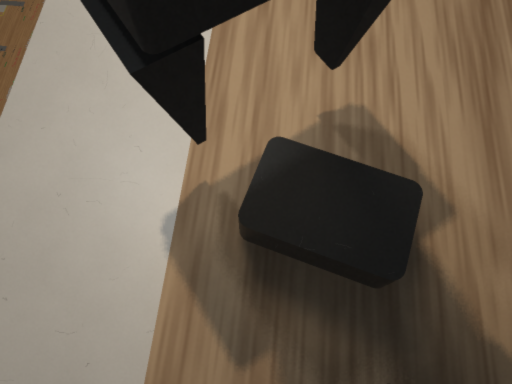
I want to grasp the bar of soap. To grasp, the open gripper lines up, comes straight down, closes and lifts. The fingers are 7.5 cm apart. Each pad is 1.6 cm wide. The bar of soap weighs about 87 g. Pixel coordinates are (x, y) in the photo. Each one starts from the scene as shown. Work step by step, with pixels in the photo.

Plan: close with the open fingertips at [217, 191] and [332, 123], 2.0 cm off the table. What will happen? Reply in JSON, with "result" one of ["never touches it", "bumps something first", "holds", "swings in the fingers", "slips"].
Way in: clear.
The fingers overlap it by 0.4 cm from their tips.
They meet a corner or a slope.
That's too steep for friction to hold.
Answer: {"result": "slips"}

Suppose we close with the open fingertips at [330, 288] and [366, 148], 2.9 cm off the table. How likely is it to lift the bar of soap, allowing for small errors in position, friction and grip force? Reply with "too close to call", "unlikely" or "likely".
Way in: clear.
Between the pads: nothing. They close 0.4 cm short of it.
Answer: unlikely

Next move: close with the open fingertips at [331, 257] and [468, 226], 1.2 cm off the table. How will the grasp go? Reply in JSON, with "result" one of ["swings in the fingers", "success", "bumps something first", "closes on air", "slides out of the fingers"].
Way in: a finger hits the bar of soap at [339, 262].
Answer: {"result": "bumps something first"}

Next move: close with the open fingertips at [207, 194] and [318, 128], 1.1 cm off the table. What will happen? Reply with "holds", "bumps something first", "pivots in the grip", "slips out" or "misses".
Way in: clear.
The fingers overlap it by 1.3 cm from their tips.
They meet a corner or a slope.
That's too steep for friction to hold.
Answer: slips out

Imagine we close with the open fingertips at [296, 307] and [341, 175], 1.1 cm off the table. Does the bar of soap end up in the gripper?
Way in: a finger hits the bar of soap at [335, 161].
Answer: No
